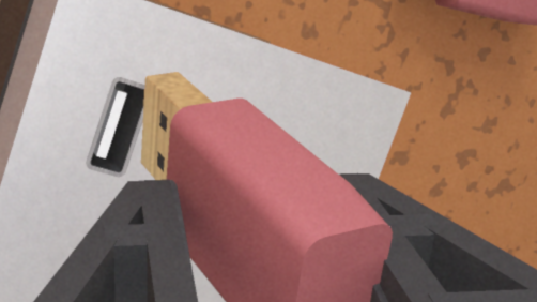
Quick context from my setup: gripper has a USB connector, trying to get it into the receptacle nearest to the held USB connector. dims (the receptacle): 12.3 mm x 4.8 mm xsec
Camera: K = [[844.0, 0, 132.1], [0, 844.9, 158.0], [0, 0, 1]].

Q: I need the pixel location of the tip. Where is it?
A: (158, 117)
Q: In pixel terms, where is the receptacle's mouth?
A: (118, 127)
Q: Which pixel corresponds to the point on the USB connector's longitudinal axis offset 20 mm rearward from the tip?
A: (240, 200)
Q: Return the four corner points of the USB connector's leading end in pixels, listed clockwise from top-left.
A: (144, 75), (178, 70), (172, 157), (139, 163)
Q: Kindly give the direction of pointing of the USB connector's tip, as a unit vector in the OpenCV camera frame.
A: [-0.40, -0.47, 0.79]
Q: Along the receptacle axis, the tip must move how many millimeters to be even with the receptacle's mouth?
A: 14.5 mm
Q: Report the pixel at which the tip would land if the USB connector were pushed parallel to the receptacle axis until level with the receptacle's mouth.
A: (129, 98)
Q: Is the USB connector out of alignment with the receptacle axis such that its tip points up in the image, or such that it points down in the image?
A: Up
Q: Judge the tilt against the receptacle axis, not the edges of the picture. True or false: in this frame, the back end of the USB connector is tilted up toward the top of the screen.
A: False
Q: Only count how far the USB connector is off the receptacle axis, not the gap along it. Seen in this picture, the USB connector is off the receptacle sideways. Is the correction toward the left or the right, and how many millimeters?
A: Toward the left, 1.5 mm
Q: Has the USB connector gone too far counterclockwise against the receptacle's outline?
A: Yes
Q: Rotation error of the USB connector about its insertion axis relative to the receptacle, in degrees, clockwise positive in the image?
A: -22
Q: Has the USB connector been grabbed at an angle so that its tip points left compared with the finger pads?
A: Yes
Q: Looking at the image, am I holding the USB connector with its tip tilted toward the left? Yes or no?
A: Yes
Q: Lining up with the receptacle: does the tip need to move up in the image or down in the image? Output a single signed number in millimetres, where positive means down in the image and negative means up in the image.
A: 4.0
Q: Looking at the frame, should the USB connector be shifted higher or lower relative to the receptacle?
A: Lower
